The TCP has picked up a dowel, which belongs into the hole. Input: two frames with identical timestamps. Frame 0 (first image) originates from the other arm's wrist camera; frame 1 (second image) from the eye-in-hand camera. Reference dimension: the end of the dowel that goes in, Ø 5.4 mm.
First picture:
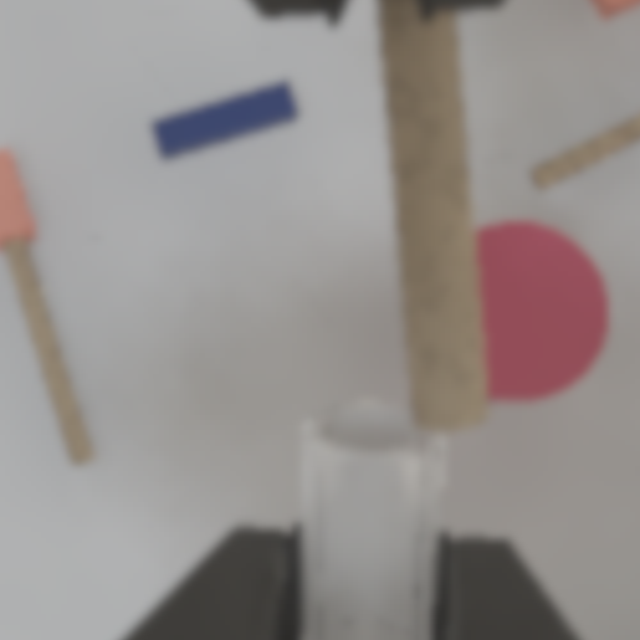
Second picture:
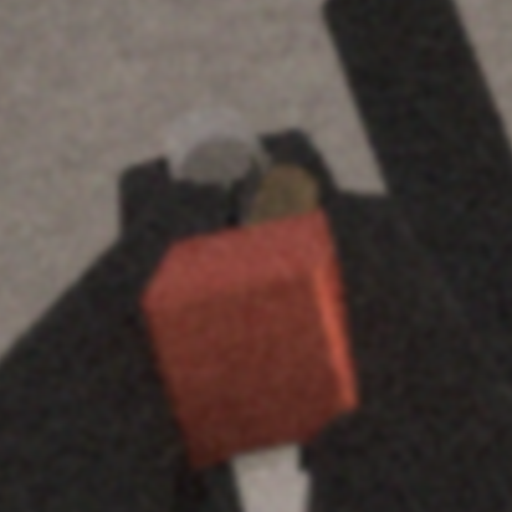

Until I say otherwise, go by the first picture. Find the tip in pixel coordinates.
(450, 417)
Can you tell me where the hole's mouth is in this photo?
(374, 428)
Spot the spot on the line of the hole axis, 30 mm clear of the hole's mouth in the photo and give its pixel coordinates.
(387, 14)
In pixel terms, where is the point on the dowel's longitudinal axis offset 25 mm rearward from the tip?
(421, 68)
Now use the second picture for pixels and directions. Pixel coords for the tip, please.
(287, 193)
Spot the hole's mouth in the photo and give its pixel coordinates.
(227, 187)
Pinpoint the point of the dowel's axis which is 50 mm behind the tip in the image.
(266, 299)
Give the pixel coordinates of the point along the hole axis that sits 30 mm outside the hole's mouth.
(249, 241)
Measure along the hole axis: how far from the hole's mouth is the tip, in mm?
2 mm
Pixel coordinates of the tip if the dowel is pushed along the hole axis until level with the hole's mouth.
(285, 191)
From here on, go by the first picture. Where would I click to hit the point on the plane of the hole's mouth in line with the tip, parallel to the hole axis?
(449, 440)
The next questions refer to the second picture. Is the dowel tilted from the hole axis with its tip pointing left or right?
right
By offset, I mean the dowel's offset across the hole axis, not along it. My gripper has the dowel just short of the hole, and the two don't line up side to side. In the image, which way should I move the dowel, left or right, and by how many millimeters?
Left, 6 mm
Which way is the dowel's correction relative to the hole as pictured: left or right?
Left
